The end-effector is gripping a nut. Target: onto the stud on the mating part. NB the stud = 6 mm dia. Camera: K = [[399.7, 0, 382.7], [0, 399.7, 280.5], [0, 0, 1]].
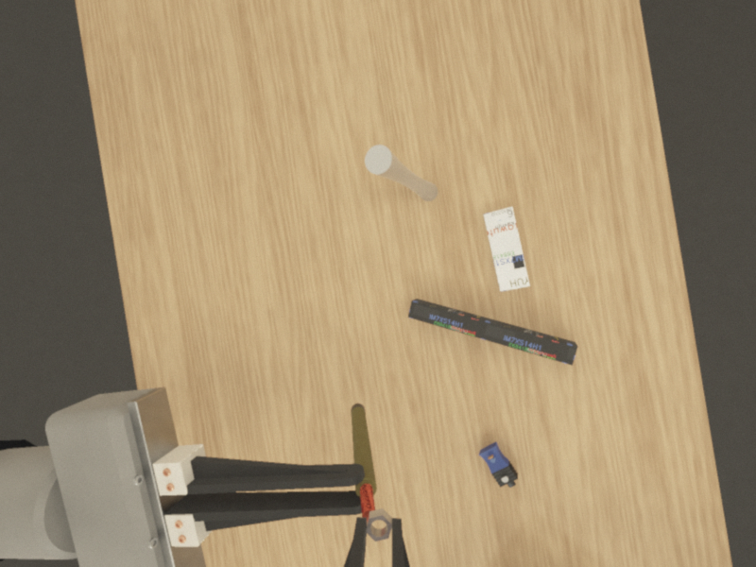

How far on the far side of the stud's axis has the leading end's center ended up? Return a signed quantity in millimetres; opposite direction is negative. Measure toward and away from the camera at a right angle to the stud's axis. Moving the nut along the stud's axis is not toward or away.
0.7
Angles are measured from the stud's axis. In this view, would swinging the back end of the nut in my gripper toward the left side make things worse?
Yes
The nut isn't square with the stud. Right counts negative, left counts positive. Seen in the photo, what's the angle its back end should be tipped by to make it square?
-6.7°
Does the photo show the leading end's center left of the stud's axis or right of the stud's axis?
right
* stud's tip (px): (369,516)
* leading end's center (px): (379,520)
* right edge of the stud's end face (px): (376,515)
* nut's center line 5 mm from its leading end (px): (378,528)
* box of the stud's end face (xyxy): [362, 509, 375, 523]
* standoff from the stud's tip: 3.0 mm
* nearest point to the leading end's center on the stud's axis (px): (369,520)
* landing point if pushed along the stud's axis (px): (378,516)
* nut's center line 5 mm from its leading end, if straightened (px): (380,528)
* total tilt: 7.1°
